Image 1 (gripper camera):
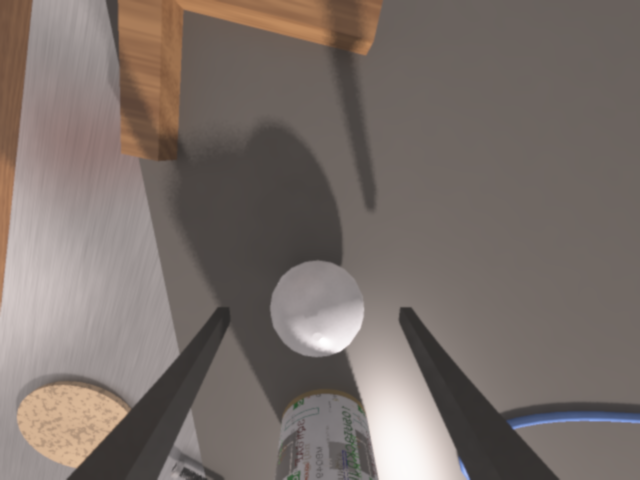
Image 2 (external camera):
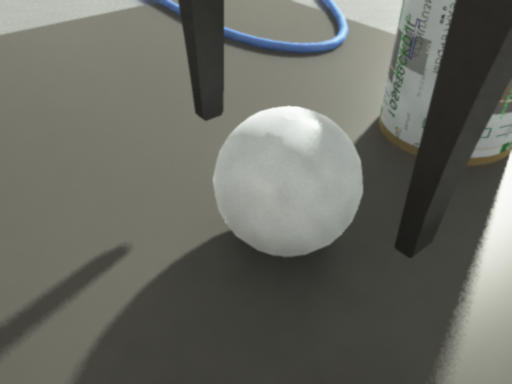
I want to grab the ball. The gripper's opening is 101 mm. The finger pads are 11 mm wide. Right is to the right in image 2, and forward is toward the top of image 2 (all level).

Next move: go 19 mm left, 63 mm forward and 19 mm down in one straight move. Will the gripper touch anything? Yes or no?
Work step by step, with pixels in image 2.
Path of the gripper's tip: (292, 169) to (245, 127)
Height above the table: 34 mm to 16 mm
After 28 mm, a finger hits the ball at (352, 208).
Answer: Yes
